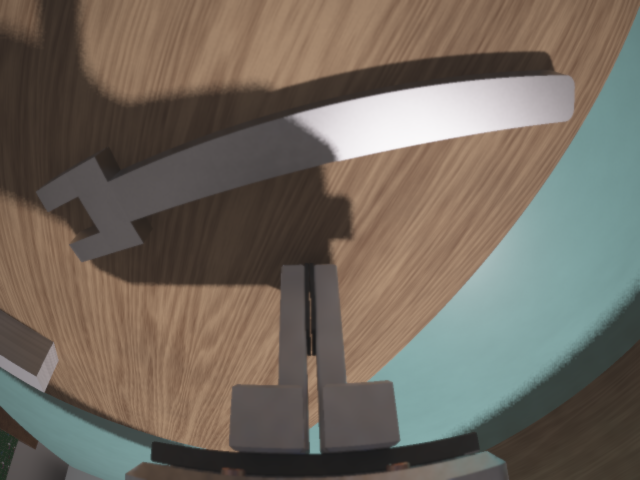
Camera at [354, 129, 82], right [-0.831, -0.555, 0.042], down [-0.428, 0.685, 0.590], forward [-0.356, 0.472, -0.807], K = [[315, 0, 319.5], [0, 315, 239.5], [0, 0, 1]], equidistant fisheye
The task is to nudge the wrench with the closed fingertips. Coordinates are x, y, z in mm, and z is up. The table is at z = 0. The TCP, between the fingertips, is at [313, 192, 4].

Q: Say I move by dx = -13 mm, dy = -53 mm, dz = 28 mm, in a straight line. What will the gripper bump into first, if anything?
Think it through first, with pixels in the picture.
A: Path of the gripper's tip: [309, 281] to [488, 237]
Height above the table: 4 mm to 32 mm
Nothing is in the way.
Answer: Nothing
